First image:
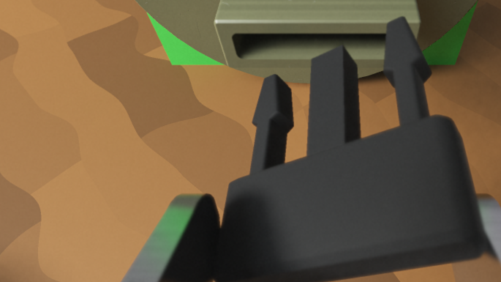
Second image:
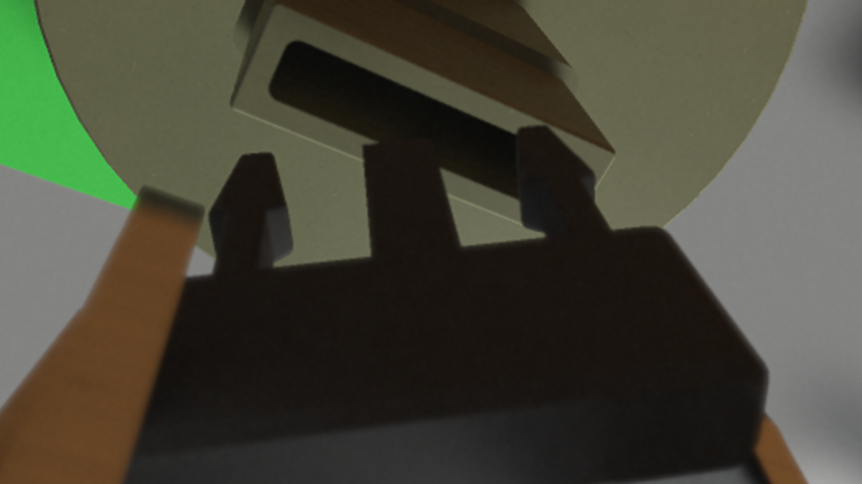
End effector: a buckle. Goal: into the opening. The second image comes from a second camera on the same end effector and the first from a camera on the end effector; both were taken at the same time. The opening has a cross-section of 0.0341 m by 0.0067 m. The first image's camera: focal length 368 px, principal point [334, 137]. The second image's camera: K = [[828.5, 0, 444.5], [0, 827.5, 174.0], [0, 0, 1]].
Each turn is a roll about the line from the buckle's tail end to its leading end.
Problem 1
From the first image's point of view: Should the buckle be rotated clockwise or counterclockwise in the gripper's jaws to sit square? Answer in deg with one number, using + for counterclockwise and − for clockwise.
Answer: -30.1

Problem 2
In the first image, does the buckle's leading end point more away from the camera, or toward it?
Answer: away
